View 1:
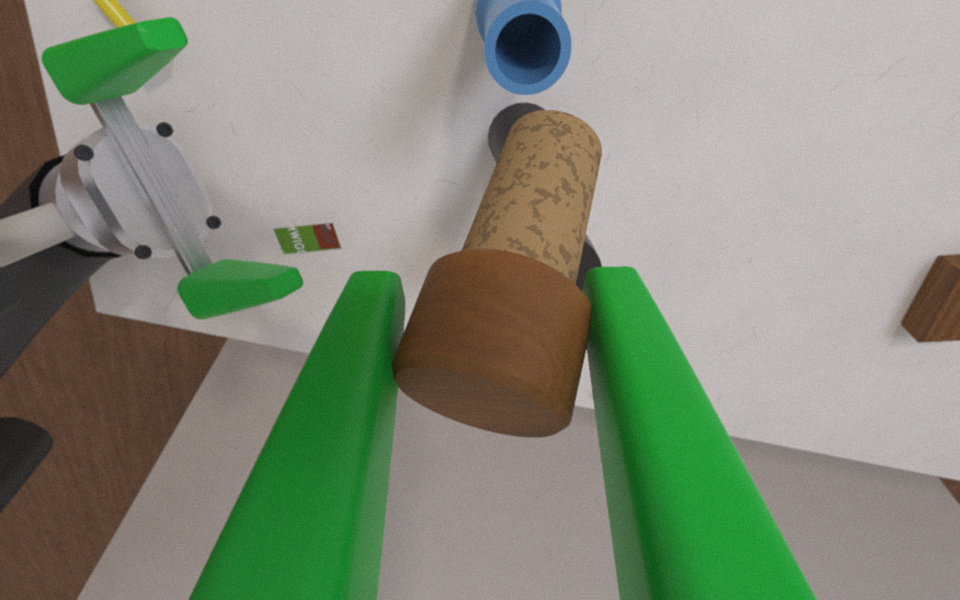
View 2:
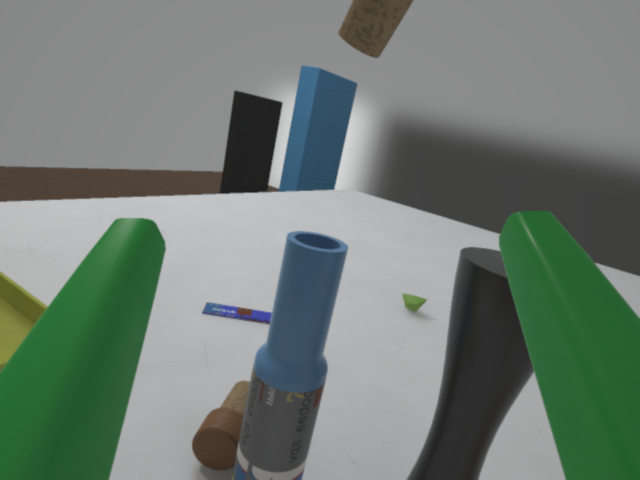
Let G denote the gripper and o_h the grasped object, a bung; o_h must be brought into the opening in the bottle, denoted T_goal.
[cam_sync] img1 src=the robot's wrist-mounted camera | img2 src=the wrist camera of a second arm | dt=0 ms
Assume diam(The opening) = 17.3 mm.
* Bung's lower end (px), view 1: [553, 148]
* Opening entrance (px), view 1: [527, 50]
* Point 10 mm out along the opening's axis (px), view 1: [530, 60]
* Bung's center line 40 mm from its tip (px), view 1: [485, 374]
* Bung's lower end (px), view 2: [359, 44]
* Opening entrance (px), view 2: [317, 241]
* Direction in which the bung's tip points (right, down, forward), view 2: [-0.45, 0.67, 0.59]
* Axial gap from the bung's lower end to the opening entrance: 0.0675 m
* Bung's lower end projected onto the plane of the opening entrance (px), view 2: [317, 240]
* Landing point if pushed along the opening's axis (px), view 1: [527, 49]
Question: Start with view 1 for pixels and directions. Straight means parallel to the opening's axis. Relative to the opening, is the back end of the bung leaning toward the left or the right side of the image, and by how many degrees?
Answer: Toward the left side, 16 degrees
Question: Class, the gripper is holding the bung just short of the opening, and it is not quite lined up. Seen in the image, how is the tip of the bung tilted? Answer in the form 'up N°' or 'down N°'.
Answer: up 23°
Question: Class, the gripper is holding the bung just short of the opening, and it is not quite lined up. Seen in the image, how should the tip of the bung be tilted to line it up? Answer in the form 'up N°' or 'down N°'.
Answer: down 23°
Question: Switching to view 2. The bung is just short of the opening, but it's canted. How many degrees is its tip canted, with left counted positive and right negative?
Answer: +17°
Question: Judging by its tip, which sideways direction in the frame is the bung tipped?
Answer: Left
